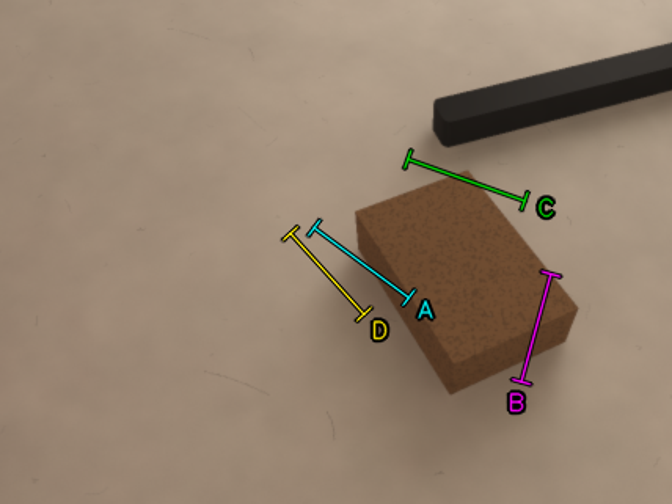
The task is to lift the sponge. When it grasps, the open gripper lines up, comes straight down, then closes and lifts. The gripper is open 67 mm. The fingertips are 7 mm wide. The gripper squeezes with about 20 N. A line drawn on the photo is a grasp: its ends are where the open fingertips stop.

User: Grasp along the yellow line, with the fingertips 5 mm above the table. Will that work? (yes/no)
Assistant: no
